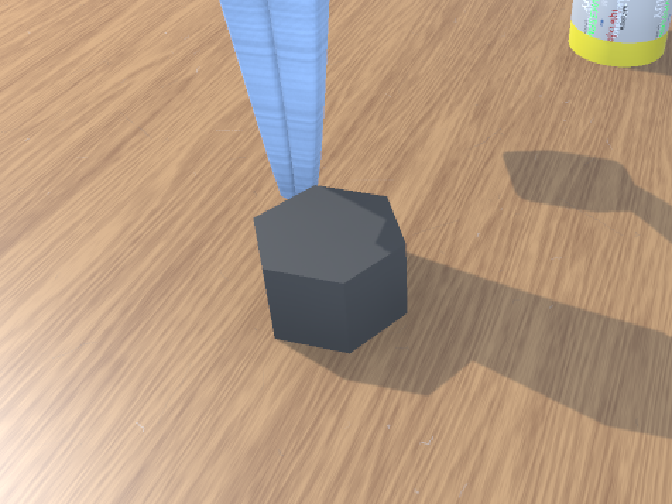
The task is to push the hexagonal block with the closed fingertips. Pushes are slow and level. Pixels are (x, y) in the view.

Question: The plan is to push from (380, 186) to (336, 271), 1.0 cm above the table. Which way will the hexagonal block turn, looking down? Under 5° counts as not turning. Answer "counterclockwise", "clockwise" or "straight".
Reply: straight
